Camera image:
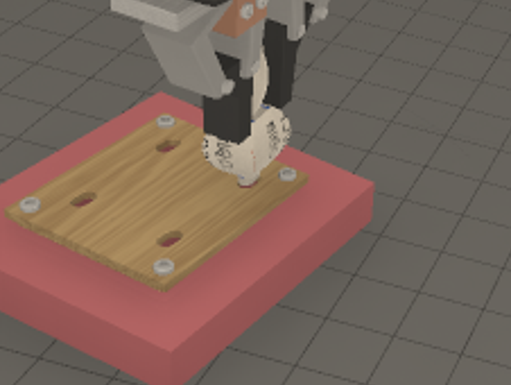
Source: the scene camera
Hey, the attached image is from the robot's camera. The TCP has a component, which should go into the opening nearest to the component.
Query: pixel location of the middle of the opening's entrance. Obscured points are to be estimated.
[249, 180]
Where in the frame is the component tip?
[249, 178]
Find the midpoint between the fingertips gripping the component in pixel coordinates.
[248, 115]
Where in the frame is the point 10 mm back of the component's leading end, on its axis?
[248, 156]
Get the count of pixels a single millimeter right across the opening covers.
2.9
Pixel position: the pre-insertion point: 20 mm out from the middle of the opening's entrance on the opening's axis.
[250, 135]
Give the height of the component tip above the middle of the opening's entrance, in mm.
1.0
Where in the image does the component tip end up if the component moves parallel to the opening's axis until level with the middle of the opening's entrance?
[248, 181]
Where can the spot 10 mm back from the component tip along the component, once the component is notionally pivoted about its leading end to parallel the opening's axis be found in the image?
[249, 156]
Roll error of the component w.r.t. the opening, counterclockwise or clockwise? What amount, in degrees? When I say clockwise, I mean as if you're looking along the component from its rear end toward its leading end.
Hard to tell from this view: somewhere between 0° and 35° counterclockwise. A closer look or another angle would help.
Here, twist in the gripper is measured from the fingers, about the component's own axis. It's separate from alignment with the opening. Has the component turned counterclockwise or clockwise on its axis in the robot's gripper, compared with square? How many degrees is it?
Can't tell exactly from this view: probably between 25° clockwise and 10° counterclockwise. I'd look again from closer, or from another side.
